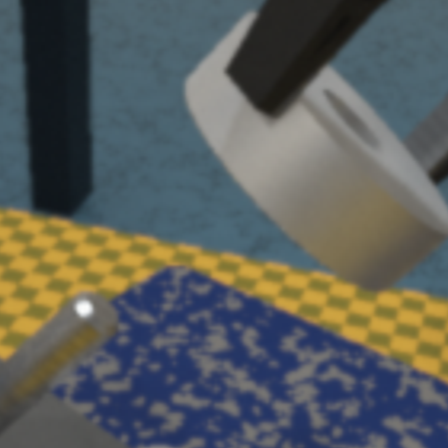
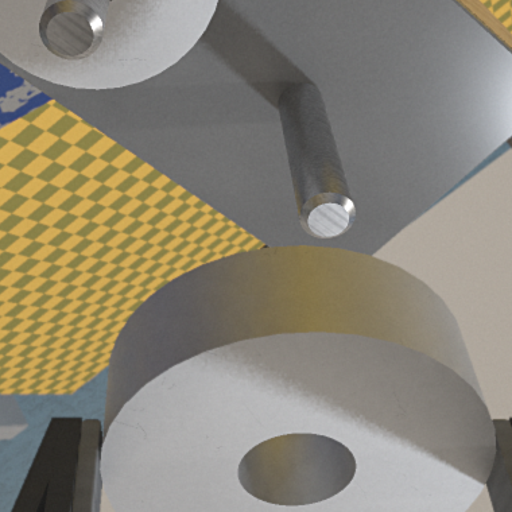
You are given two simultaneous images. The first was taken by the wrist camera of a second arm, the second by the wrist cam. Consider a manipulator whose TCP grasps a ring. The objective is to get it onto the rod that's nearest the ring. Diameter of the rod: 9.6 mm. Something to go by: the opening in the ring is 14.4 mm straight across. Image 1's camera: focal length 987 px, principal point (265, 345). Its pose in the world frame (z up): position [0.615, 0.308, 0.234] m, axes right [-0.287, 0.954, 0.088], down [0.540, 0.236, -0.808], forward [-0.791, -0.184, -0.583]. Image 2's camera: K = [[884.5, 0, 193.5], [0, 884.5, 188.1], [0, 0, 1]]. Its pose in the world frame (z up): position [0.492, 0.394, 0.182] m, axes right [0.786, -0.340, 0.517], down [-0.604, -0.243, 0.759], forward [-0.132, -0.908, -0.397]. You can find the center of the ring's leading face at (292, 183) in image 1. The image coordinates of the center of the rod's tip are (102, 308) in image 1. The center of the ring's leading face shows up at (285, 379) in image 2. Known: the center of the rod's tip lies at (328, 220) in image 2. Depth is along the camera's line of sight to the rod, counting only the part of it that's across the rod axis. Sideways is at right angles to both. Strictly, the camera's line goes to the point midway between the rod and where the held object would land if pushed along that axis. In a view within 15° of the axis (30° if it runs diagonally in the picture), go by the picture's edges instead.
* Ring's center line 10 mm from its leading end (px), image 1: (335, 141)
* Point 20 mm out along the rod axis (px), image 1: (184, 236)
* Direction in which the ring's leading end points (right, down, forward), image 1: [-0.69, 0.62, 0.37]
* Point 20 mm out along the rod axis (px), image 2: (346, 296)
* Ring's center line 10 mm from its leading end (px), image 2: (293, 441)
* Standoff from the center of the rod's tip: 0.0368 m
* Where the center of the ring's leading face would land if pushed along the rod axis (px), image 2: (264, 221)
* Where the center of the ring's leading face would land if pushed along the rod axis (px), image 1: (141, 313)

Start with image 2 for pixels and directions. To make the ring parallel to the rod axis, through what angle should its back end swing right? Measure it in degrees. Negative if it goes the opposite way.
0.5

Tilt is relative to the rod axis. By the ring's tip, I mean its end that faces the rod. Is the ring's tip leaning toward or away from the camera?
It's leaning toward the camera.

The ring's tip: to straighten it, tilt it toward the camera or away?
Away, by 3.5°.

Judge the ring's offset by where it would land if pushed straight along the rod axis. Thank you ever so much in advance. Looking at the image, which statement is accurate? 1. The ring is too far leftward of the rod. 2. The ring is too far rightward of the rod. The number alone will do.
1

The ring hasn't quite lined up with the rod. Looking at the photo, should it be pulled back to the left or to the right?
It should be pulled back to the right.

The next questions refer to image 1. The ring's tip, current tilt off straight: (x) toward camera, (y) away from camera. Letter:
x
